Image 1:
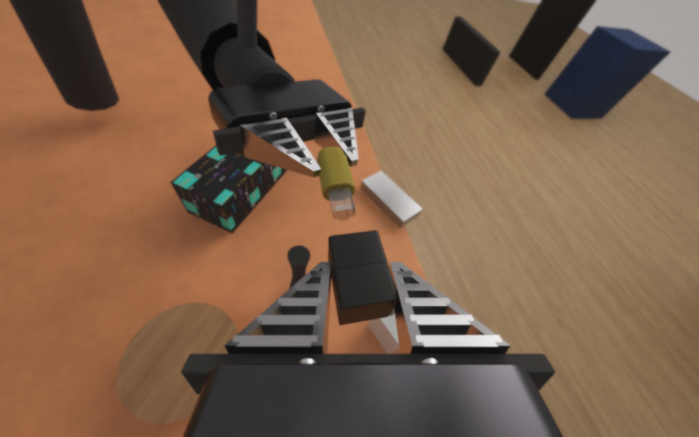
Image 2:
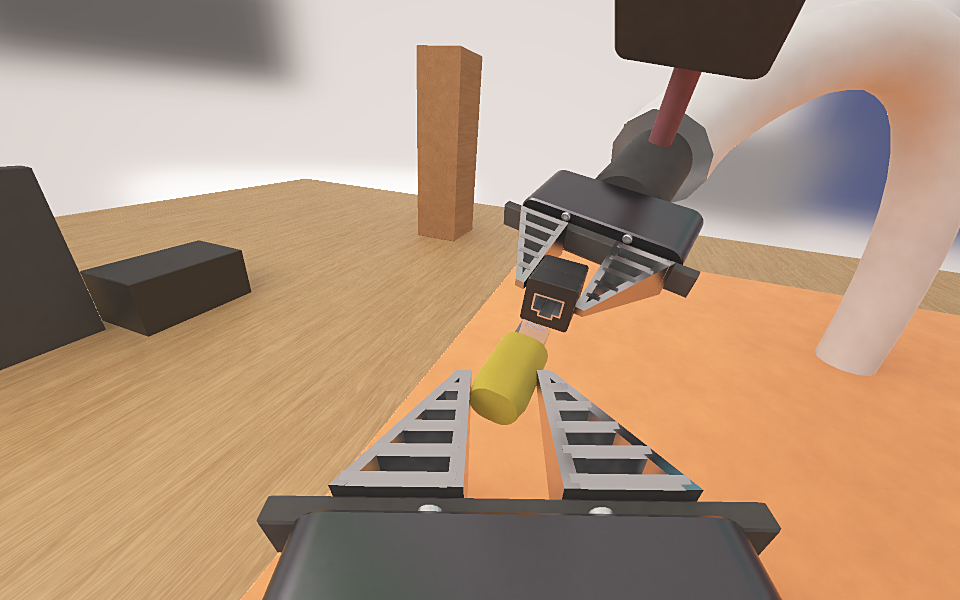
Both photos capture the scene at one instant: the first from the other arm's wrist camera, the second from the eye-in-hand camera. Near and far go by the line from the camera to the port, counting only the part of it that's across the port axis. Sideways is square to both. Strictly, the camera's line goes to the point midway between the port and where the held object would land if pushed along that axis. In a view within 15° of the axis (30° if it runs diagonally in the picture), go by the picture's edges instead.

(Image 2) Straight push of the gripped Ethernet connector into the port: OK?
No. Twist the gripped Ethernet connector 4° anticlockwise, as seen from its tail end. Move the gripped Ethernet connector 0.2 cm nearer to the camera. Then guide it straight in.
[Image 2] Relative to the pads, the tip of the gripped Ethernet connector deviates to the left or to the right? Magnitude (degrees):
22° right
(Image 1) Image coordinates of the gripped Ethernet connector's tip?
(344, 214)
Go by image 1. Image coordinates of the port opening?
(351, 245)
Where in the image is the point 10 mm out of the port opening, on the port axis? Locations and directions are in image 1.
(347, 227)
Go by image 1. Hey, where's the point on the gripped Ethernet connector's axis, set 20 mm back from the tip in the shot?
(337, 186)
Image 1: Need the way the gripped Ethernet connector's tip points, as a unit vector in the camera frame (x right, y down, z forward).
[0.19, 0.80, -0.57]
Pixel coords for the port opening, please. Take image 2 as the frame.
(547, 305)
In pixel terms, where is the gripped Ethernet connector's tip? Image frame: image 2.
(534, 330)
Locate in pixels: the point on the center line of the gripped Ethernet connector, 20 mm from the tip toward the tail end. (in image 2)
(519, 357)
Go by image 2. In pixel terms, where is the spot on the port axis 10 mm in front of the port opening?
(541, 315)
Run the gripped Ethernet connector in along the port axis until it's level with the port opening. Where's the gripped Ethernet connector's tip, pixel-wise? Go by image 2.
(546, 308)
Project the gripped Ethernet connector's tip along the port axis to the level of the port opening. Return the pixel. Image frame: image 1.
(351, 247)
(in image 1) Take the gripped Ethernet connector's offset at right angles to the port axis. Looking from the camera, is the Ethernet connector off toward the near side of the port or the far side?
Far side
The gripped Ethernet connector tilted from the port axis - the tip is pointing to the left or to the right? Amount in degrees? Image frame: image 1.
0°
